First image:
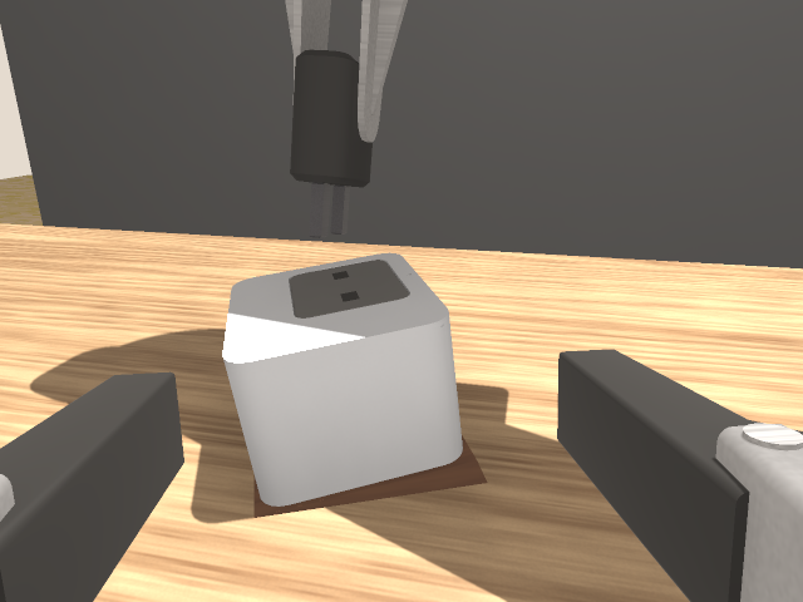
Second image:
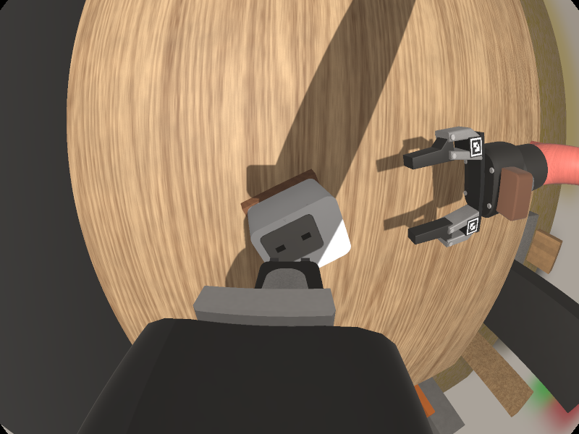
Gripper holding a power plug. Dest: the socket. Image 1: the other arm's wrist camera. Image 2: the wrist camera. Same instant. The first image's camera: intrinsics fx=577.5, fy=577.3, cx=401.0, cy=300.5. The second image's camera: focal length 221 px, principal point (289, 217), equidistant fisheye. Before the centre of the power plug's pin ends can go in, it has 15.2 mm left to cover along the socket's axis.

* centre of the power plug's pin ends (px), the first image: (329, 235)
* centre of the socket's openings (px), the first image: (344, 285)
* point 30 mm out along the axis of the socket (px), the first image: (329, 193)
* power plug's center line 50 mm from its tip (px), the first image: (339, 74)
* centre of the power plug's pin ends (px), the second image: (289, 260)
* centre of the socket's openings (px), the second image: (293, 242)
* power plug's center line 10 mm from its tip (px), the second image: (289, 267)
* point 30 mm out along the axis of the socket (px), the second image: (304, 266)
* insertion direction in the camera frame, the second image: [-0.22, -0.44, 0.87]
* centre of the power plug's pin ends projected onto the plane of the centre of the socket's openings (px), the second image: (285, 248)
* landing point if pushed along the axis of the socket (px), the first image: (336, 279)
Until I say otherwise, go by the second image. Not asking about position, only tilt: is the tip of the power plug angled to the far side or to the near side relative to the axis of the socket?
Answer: far side
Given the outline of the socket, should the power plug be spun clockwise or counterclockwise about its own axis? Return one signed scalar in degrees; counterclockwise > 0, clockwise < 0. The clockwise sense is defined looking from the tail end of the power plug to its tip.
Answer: +23
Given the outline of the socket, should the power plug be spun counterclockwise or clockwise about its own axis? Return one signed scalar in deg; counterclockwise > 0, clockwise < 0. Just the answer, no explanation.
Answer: +23
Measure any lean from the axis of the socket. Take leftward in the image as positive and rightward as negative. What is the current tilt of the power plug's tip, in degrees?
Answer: -10°
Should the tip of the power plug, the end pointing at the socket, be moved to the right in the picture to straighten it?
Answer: No
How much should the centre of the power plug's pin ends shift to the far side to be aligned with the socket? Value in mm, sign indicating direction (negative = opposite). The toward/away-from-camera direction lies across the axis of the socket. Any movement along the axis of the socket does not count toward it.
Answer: -2.3
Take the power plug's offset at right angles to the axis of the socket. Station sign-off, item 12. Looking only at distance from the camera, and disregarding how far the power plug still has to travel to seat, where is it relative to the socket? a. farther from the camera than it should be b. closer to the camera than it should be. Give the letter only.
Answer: a
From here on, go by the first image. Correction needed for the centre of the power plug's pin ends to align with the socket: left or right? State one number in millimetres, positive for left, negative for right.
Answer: -2.3
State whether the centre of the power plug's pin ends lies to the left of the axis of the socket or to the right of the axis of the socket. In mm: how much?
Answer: left, 2.3 mm
